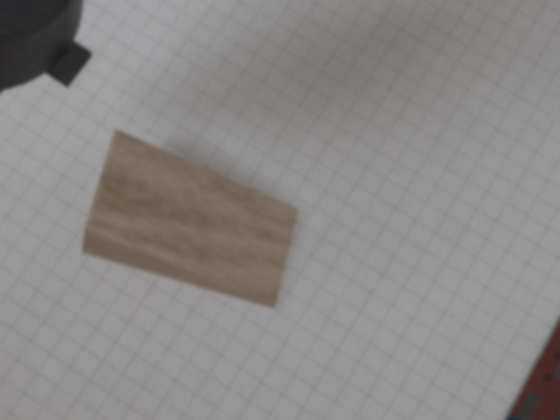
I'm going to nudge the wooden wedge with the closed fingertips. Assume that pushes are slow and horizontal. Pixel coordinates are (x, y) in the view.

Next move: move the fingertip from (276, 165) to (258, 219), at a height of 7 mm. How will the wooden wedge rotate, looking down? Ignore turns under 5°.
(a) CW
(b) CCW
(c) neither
a
